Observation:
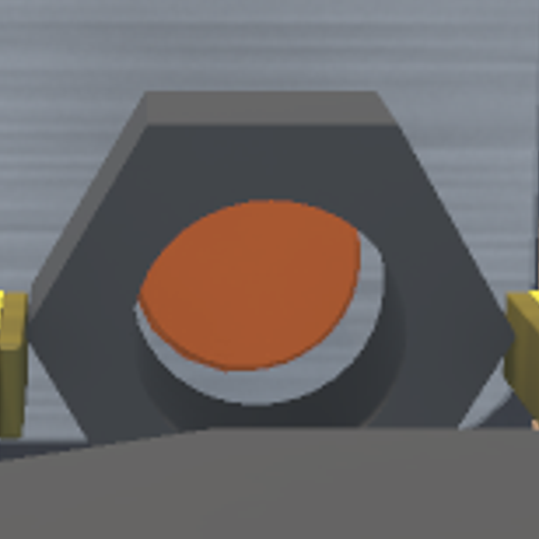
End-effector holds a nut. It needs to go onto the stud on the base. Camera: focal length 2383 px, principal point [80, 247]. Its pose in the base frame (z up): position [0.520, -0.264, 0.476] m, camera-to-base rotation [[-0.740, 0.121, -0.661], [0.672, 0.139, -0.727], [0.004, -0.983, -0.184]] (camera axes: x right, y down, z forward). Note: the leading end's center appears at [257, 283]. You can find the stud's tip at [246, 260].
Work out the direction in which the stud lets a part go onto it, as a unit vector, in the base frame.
[-0.67, -0.74, 0.00]
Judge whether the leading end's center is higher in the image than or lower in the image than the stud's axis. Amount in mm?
1.4 mm lower
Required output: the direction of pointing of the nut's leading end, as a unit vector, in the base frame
[-0.69, -0.73, 0.03]
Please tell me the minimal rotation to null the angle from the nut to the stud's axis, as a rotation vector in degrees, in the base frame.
[1, -1, 1]
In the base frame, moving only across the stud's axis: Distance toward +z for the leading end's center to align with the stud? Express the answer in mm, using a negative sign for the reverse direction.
+1.4
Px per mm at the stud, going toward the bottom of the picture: 11.8
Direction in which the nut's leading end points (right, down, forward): [0.02, -0.21, 0.98]
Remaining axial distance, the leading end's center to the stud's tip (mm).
Hard to tell when looking along the axis: probably 0 to 15 mm. A side view would help.
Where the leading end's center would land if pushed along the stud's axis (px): [255, 277]
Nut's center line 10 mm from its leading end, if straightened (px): [266, 309]
